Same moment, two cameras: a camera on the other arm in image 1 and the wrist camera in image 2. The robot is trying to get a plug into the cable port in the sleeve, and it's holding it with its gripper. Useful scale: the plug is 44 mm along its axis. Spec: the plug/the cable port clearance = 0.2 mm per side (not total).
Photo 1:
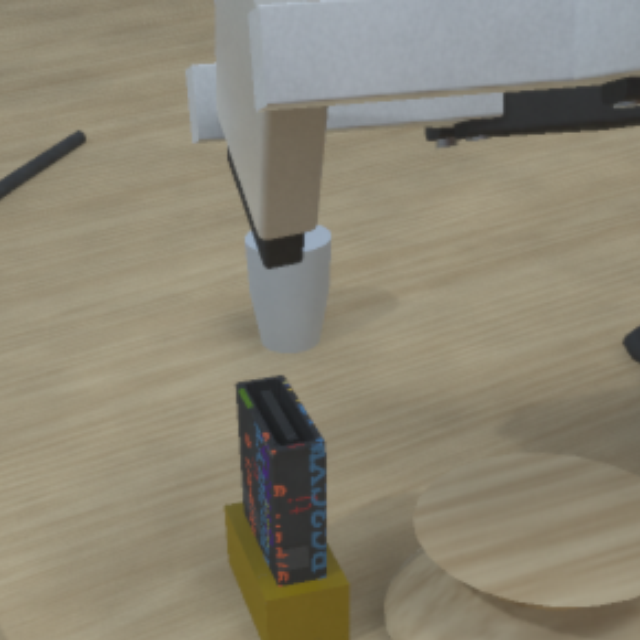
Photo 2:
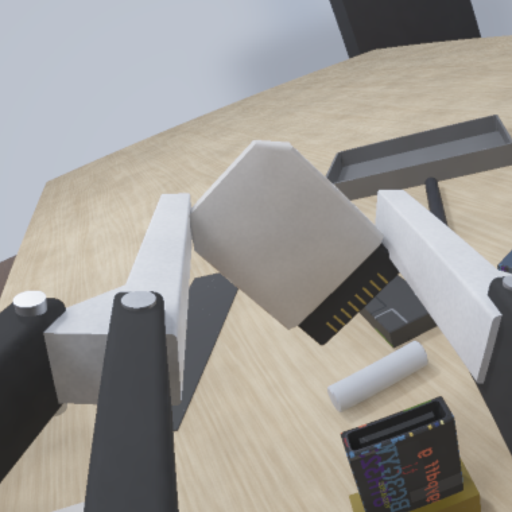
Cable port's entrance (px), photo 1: [278, 410]
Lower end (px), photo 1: [264, 208]
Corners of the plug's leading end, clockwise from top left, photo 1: [226, 157], [264, 149], [304, 263], [264, 271]
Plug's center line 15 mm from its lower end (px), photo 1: [266, 142]
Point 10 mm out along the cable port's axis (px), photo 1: [276, 365]
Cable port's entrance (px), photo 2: [396, 425]
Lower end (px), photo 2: [360, 302]
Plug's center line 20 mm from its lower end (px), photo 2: [300, 248]
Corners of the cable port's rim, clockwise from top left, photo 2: [346, 433], [437, 399], [447, 416], [352, 452]
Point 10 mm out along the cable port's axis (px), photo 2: [390, 400]
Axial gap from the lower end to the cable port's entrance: 41.0 mm
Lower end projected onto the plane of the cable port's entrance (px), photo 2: [392, 423]
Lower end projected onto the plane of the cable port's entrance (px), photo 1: [273, 413]
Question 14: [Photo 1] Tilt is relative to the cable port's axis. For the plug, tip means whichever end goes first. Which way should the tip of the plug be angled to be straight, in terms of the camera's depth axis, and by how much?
Toward the camera, 28°
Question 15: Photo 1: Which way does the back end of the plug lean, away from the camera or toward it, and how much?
Toward the camera, 28 degrees.
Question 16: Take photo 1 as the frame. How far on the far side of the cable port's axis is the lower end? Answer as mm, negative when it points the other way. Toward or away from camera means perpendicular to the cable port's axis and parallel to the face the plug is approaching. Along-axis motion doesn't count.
-1.1
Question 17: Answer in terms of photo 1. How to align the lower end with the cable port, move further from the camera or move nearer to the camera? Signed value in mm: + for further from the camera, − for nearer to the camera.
1.1
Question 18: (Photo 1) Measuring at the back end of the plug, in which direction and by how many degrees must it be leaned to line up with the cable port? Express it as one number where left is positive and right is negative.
+3°
